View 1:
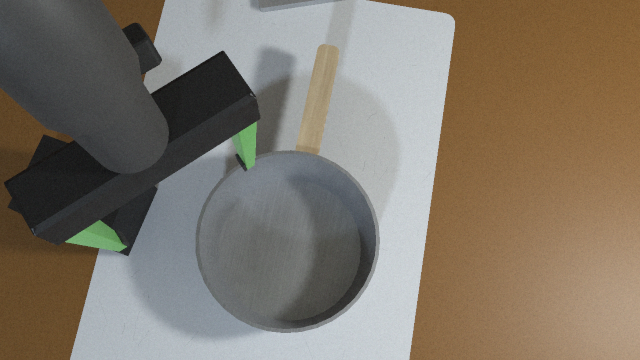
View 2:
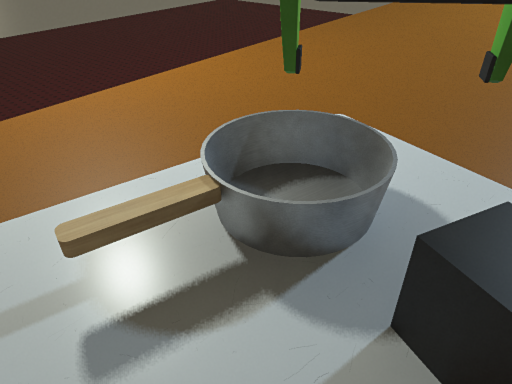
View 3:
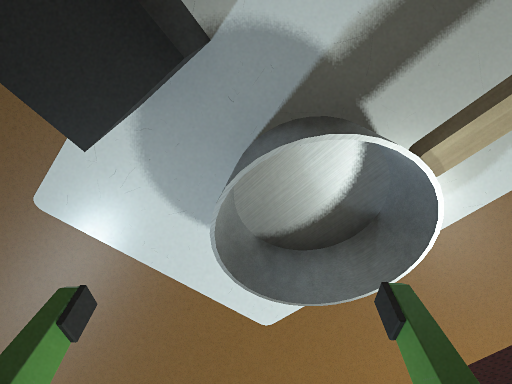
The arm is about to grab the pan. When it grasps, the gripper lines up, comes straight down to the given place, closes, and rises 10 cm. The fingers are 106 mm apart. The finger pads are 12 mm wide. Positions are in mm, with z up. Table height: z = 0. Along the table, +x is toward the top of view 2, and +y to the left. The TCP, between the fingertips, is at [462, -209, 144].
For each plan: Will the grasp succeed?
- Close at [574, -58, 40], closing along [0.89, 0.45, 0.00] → No.
